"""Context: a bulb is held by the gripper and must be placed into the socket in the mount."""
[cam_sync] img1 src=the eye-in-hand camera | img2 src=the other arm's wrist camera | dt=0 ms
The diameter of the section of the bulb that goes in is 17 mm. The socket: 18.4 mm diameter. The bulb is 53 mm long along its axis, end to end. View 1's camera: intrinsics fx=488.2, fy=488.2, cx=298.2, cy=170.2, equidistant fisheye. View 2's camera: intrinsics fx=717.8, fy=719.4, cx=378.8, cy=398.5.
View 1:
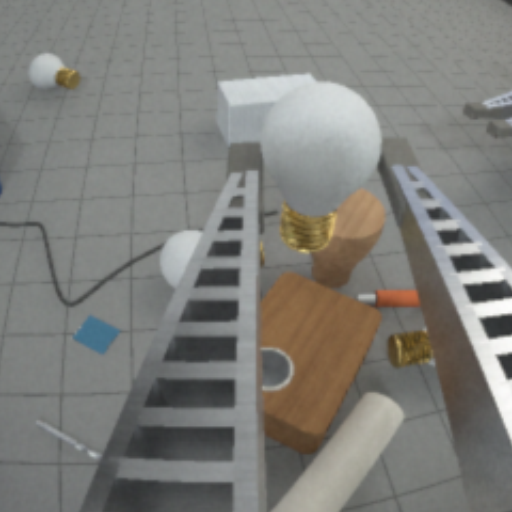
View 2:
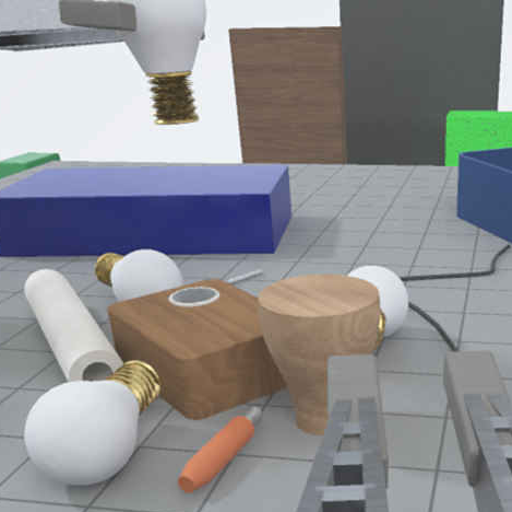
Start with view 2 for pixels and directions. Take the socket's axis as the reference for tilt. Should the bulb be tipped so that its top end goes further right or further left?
right
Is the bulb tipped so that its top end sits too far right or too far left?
left
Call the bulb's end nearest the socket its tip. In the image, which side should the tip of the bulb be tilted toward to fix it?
Left
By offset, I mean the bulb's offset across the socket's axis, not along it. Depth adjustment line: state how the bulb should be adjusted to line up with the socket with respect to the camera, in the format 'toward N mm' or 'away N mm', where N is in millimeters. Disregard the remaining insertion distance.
away 11 mm
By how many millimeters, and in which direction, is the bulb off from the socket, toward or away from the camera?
11 mm toward the camera
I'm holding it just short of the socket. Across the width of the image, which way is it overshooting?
To the right.
